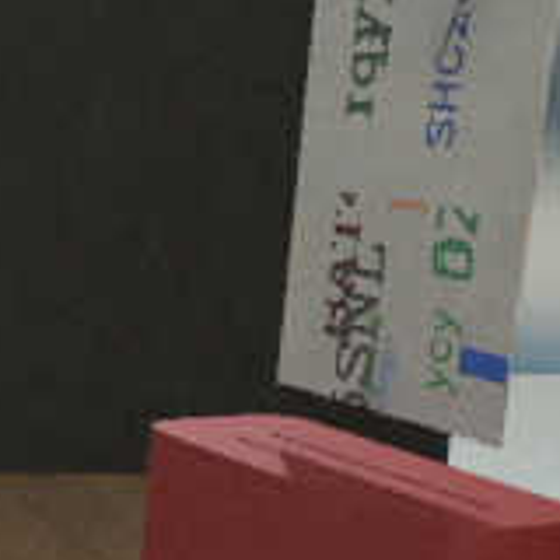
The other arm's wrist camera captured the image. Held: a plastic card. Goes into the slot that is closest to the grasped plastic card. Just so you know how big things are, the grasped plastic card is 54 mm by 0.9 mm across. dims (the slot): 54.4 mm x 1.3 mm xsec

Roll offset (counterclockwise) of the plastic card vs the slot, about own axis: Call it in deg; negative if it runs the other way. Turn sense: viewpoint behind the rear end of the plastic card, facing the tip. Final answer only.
0
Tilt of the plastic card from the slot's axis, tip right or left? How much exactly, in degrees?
0 degrees
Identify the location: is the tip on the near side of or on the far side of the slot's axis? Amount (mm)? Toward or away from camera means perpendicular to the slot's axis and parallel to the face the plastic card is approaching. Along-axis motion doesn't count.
Can't tell exactly from this view: probably between 7.0 mm to the near side and 5.0 mm to the far side. I'd look again from closer, or from another side.
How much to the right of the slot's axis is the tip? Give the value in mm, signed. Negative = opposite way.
0.0
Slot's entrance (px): [373, 468]
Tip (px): [380, 412]
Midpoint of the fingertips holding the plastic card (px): [428, 48]
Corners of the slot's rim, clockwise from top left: [273, 435], [279, 435], [489, 506], [484, 507]
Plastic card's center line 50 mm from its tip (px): [414, 109]
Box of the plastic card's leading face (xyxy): [281, 383, 494, 446]
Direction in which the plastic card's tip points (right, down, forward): [-0.07, 0.97, 0.22]
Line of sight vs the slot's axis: 78 degrees
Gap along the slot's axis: 9.7 mm
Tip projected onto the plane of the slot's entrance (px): [373, 468]
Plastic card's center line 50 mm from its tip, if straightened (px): [414, 109]
